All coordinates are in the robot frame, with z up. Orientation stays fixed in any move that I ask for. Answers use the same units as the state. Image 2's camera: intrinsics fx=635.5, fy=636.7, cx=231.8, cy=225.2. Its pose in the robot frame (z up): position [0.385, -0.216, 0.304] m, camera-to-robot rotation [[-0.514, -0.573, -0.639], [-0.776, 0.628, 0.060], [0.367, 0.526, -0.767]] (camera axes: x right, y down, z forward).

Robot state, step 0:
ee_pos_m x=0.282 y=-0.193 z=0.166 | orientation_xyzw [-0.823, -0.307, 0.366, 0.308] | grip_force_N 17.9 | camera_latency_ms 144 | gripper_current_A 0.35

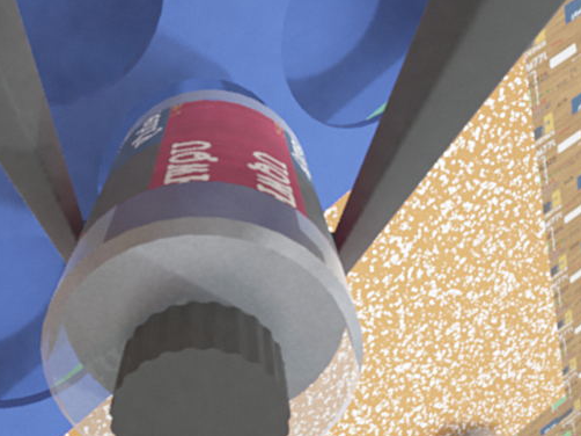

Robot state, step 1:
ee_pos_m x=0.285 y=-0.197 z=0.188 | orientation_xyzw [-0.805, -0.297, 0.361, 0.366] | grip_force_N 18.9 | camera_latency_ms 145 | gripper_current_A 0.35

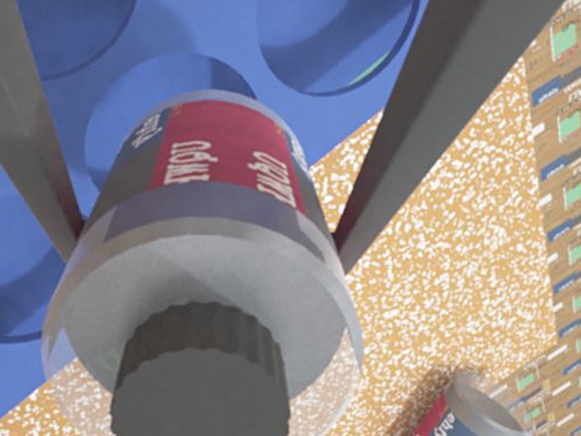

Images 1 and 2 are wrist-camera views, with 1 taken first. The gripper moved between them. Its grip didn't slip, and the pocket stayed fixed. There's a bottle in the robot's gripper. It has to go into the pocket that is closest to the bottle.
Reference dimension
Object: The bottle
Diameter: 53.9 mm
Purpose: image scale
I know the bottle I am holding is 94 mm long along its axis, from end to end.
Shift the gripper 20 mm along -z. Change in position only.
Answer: x=0.000 y=0.000 z=-0.020
